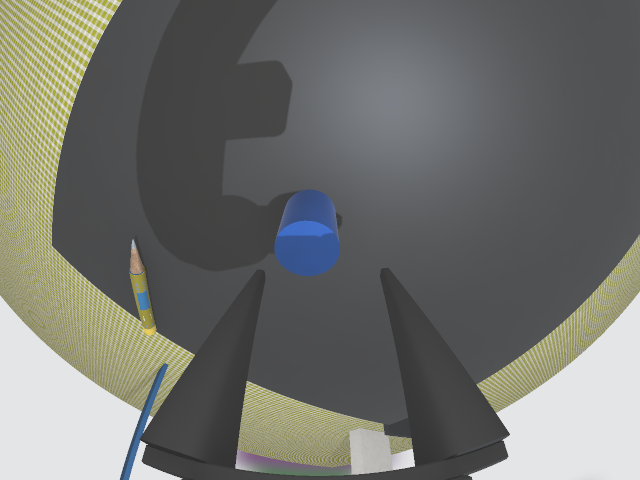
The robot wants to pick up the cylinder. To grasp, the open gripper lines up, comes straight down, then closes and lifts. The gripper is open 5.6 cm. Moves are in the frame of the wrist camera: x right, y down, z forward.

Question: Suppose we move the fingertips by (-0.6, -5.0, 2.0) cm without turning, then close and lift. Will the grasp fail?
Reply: Yes.

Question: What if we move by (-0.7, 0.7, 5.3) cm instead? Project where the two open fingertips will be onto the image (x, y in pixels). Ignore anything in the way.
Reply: (272, 273) and (353, 272)

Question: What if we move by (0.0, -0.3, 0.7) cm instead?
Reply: (267, 267) and (377, 265)
